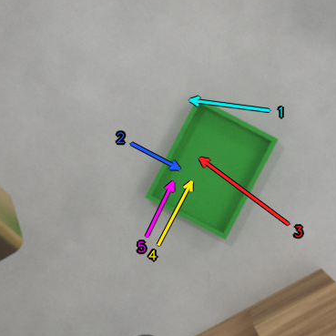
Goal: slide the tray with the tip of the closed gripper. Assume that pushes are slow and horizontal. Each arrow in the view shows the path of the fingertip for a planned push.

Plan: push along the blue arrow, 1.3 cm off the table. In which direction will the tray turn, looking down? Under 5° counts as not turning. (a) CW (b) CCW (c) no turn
b
